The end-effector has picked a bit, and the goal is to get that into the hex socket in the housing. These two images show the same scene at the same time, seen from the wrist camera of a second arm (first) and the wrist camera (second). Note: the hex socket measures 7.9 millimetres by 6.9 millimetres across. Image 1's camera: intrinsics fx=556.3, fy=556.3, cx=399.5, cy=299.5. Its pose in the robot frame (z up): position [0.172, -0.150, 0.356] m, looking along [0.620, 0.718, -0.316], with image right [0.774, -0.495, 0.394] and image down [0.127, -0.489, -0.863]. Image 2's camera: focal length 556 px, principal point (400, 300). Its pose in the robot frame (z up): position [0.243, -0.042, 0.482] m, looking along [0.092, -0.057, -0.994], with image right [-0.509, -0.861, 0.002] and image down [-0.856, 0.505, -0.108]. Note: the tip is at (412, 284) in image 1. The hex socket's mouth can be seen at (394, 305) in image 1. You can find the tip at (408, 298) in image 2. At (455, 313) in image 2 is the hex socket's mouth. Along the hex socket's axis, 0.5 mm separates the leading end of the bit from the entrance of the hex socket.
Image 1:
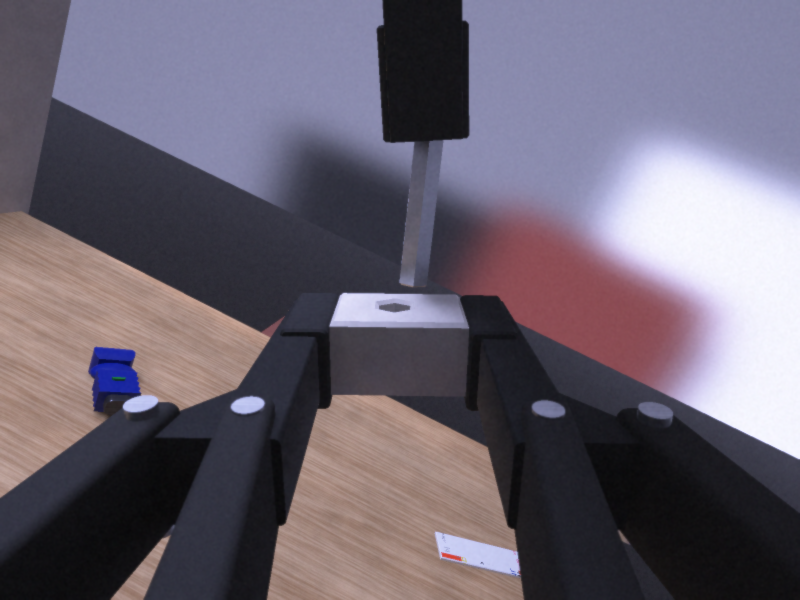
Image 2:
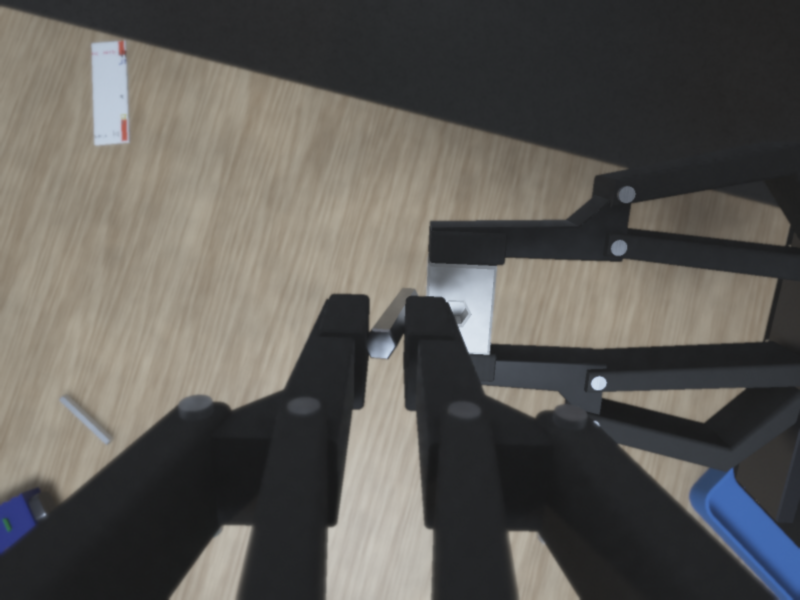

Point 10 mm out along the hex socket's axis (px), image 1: (395, 260)
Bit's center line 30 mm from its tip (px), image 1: (426, 157)
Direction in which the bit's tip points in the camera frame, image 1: [-0.10, 0.97, 0.23]
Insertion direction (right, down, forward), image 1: [-0.01, 0.95, 0.31]
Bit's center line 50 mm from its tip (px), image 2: (381, 342)
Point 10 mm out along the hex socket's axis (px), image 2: (457, 324)
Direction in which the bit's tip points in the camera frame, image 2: [0.13, -0.19, 0.97]
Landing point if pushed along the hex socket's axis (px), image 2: (408, 298)
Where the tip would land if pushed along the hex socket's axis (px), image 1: (412, 286)
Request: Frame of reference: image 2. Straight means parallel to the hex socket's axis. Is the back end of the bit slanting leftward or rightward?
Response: It slants leftward.
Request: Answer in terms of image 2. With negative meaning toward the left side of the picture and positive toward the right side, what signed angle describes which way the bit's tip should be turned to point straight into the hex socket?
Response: -4°
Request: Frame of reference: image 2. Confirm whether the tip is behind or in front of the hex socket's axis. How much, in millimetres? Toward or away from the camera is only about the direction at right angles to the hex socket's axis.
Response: In front, 5.3 mm
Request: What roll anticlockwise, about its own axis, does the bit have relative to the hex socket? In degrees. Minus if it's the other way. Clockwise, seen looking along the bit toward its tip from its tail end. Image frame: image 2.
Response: 0
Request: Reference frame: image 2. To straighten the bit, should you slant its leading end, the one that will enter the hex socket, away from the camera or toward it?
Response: toward
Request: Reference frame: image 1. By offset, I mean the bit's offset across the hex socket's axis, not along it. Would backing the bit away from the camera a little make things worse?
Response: Yes
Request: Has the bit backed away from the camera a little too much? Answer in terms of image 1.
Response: Yes
